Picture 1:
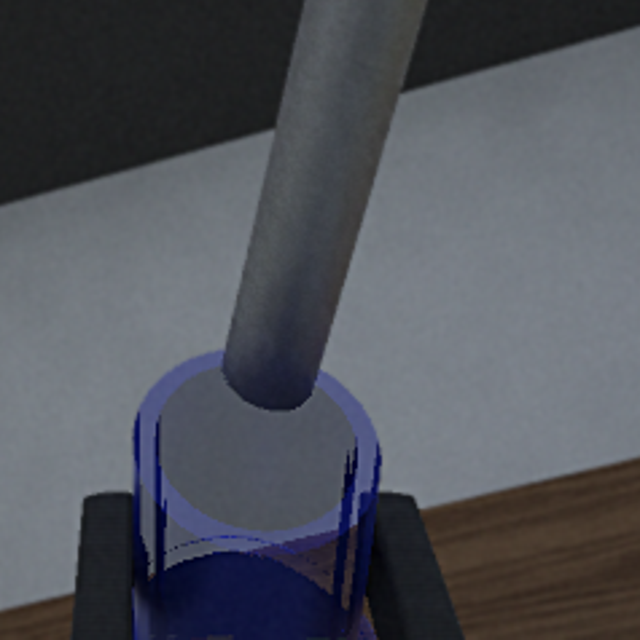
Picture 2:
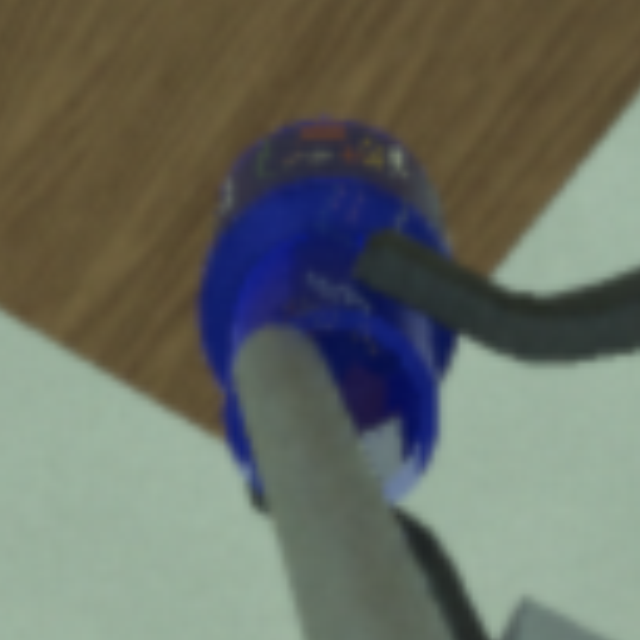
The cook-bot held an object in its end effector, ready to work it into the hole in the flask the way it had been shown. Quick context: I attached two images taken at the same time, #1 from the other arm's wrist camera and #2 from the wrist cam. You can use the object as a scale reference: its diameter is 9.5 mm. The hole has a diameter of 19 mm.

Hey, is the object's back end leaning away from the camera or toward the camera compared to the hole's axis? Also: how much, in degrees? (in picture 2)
toward, 6°
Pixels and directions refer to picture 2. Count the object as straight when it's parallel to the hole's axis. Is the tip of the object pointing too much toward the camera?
No
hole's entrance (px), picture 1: (255, 438)
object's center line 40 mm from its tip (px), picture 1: (358, 25)
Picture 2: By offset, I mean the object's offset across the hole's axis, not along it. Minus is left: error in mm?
-5.8 mm
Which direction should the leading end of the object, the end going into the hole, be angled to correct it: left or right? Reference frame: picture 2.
right
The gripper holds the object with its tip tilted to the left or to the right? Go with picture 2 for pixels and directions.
The tip is tilted to the left.
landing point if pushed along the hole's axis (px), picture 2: (278, 368)
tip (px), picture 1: (267, 372)
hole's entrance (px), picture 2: (332, 415)
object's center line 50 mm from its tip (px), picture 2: (329, 513)
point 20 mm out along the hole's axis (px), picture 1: (265, 265)
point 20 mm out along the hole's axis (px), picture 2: (333, 489)
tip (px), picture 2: (277, 370)
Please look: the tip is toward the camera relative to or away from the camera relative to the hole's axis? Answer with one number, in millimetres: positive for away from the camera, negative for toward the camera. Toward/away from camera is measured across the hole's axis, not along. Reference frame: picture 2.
-5.1
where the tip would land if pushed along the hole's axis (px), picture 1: (267, 377)
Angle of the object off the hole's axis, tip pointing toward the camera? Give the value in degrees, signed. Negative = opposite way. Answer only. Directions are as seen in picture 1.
-2
